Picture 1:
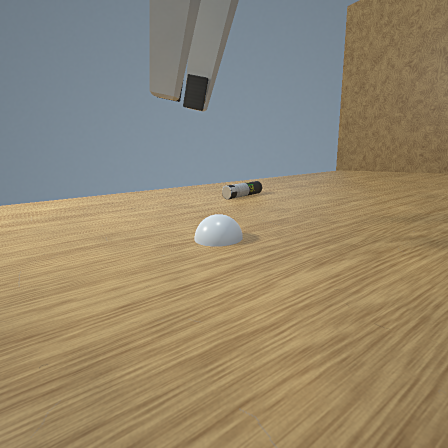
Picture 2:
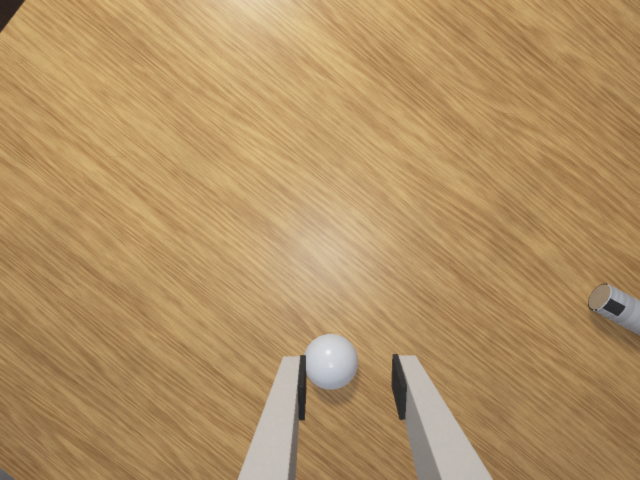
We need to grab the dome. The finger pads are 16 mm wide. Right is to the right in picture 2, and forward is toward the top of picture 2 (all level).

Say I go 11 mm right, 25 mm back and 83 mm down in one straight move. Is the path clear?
No.
